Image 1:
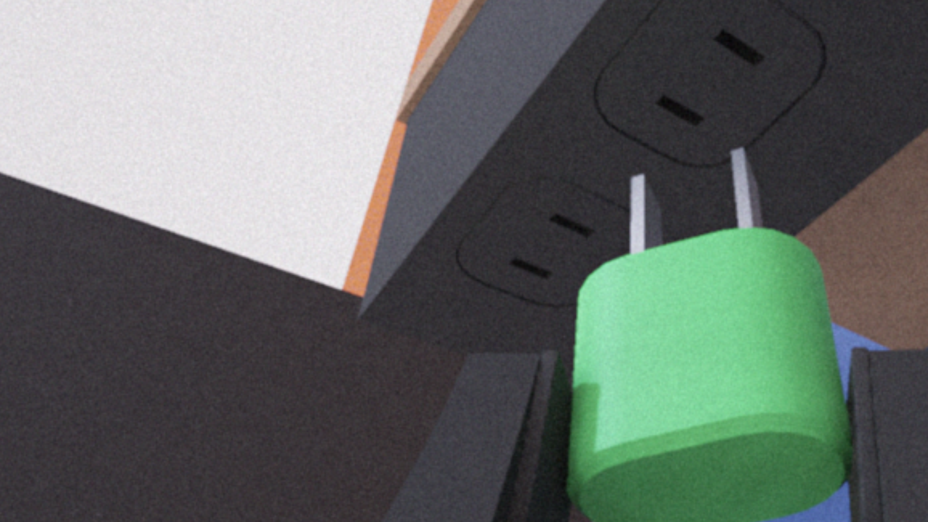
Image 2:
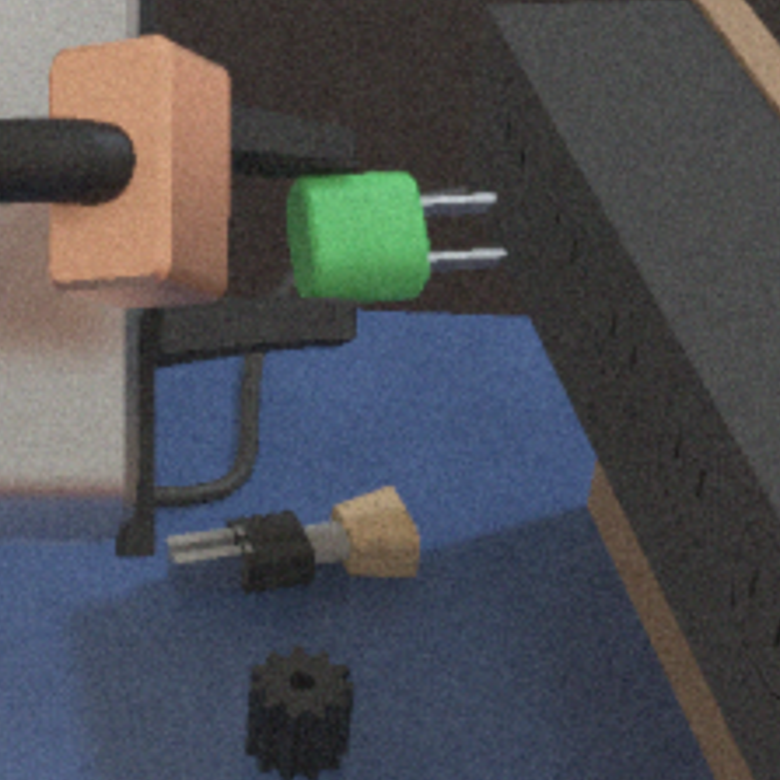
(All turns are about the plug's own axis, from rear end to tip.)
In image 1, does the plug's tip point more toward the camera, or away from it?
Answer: away
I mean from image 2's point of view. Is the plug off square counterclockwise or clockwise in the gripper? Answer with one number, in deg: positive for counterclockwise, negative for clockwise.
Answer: 14
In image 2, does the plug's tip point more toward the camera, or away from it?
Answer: away
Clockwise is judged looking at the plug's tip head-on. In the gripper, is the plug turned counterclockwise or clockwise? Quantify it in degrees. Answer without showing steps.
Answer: clockwise, 14°
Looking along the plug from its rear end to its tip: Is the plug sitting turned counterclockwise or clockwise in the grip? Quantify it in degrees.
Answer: counterclockwise, 14°
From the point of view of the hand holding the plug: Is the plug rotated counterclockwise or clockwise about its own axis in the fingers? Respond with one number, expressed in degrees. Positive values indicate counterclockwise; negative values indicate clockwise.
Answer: 14
